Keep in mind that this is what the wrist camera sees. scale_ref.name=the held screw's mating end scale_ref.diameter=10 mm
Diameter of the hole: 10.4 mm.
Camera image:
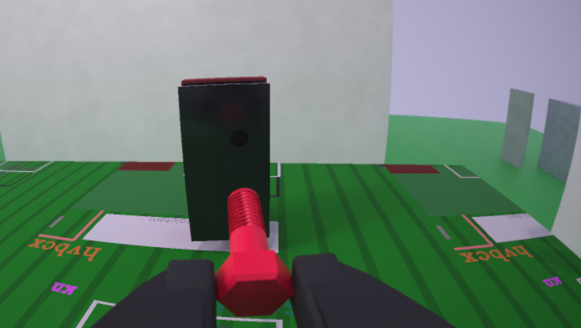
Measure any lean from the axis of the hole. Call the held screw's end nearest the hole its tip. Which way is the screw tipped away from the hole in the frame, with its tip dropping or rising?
rising

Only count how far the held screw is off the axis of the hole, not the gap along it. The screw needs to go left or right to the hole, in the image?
Right
